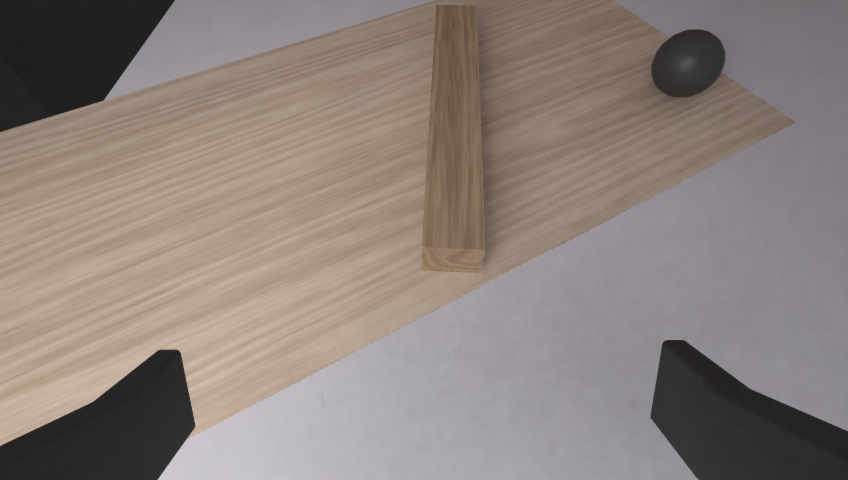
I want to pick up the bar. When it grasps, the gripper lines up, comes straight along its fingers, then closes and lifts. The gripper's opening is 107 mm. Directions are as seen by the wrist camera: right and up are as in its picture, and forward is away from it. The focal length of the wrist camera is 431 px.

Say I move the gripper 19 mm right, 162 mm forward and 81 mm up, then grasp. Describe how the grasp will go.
It's held firmly, and lifts cleanly.

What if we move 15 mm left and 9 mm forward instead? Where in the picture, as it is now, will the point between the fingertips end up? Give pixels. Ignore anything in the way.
(363, 374)

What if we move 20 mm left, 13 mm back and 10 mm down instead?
(323, 456)
